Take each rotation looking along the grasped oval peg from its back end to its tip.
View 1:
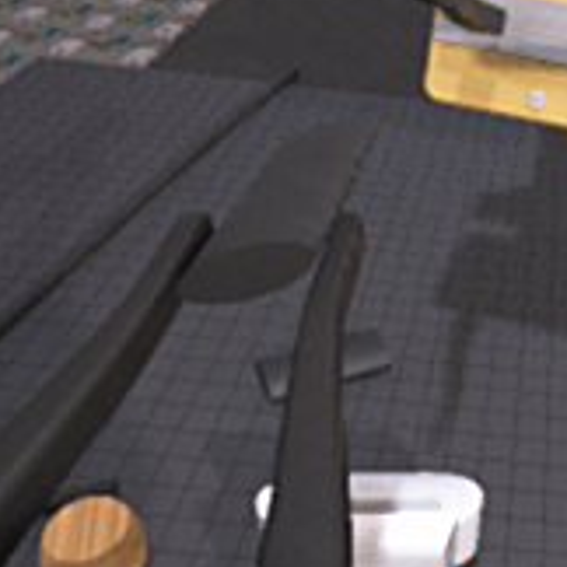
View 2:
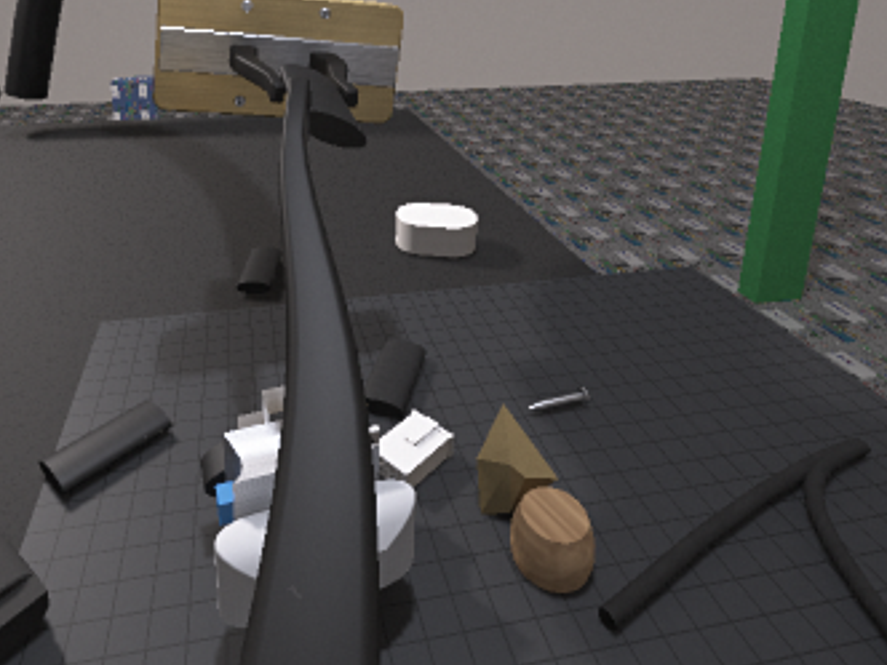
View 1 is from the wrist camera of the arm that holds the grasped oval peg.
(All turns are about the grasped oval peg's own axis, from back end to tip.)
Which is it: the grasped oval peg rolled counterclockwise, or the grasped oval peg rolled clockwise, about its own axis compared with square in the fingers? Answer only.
counterclockwise
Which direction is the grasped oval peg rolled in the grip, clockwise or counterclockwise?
counterclockwise
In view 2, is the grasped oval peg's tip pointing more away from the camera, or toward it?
toward
